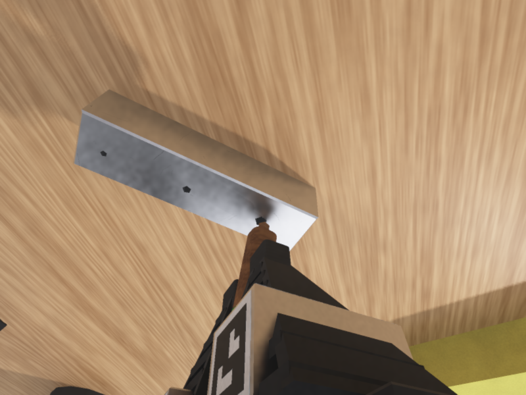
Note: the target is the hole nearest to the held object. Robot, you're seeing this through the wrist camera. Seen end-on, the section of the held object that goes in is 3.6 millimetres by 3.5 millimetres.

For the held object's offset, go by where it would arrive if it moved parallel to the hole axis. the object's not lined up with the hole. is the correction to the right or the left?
to the left

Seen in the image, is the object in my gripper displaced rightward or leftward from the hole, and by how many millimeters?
Rightward, 1.3 mm
